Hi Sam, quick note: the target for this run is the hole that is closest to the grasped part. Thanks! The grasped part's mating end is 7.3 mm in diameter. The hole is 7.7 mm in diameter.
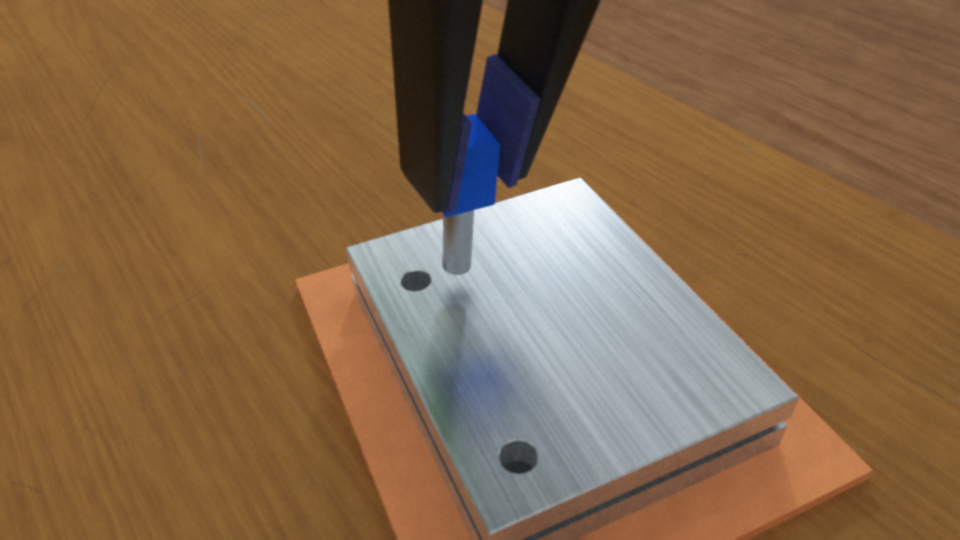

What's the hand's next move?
Swing the grasped part's top 4° to the left and 3° further from the camera, pivoting on its tip. Move the grasped part 10.6 mm to the left and 1.8 mm further from the camera. Then slide it straight in.

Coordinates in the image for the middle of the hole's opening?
(415, 280)

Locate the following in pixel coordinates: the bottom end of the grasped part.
(456, 264)

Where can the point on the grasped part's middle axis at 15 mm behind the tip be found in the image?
(458, 218)

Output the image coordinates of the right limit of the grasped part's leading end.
(471, 264)

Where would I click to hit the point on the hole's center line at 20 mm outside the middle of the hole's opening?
(408, 217)

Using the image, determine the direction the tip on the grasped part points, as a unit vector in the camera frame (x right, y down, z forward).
[-0.05, 0.71, 0.70]

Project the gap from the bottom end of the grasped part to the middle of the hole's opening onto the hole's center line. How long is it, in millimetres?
5.5 mm

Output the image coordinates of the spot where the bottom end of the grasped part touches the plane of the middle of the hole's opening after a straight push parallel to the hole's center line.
(457, 281)
